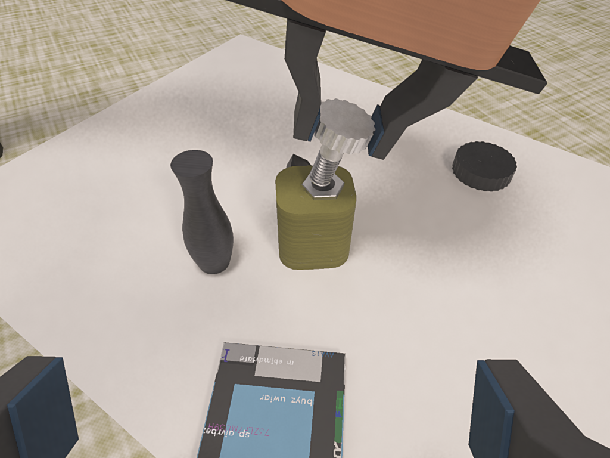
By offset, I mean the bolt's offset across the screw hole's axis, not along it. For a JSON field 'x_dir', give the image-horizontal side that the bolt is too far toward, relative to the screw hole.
left
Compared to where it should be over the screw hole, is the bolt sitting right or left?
left
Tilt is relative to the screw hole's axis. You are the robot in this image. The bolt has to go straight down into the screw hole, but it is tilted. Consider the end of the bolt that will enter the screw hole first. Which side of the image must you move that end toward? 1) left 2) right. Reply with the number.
2
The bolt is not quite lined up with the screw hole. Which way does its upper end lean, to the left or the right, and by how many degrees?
To the right, 16°
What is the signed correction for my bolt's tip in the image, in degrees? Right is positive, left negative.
16°
